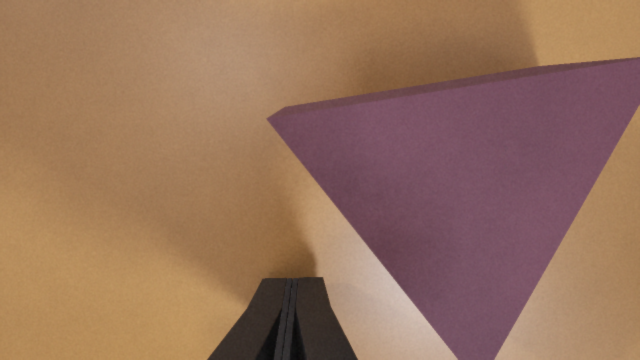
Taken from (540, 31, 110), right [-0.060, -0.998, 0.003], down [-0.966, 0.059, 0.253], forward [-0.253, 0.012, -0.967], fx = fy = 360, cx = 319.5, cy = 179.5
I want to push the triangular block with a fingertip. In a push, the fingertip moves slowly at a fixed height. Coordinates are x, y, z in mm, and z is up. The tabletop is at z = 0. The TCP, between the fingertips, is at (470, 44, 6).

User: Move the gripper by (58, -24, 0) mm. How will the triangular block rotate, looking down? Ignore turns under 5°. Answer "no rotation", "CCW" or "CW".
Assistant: CW

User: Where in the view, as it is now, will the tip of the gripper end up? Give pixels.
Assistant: (361, 127)

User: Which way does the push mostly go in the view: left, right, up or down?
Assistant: up

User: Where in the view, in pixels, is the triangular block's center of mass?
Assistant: (437, 178)
